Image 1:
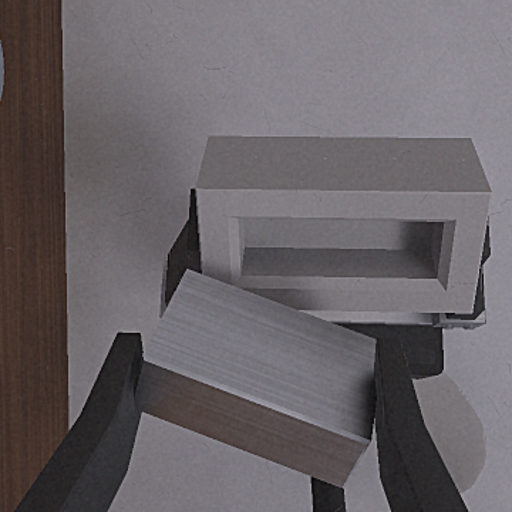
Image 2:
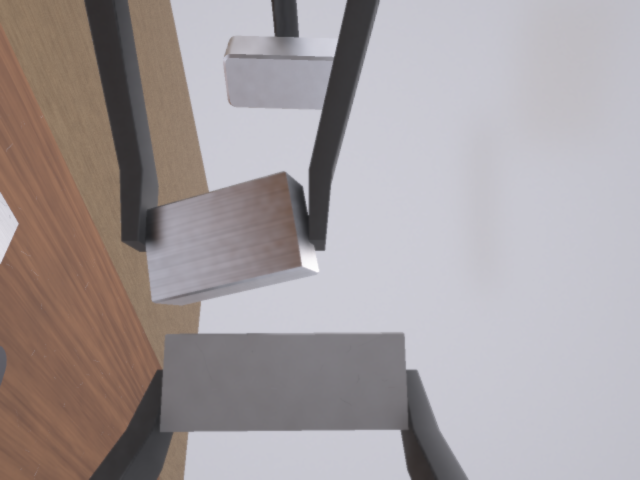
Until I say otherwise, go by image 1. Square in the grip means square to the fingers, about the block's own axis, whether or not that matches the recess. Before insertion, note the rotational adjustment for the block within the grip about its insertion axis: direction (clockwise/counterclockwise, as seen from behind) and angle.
Counterclockwise, 17°
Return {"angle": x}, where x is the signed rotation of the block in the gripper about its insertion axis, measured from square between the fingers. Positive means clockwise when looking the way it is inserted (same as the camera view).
{"angle": 17}
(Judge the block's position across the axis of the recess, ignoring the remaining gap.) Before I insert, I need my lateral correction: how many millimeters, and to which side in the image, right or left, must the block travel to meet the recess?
13.7 mm, right
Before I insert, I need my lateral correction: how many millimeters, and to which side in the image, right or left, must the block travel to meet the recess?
13.7 mm, right
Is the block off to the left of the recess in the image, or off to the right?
It's off to the left.
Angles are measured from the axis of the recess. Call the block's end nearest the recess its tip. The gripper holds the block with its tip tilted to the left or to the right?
The tip is tilted to the right.
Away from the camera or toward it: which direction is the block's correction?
Toward the camera.
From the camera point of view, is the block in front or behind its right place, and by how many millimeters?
Behind, 10.3 mm
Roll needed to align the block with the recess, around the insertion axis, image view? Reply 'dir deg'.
ccw 17
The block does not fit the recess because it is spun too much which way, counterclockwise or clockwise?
clockwise
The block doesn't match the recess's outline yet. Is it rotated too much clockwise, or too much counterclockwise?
It's rotated too much clockwise.
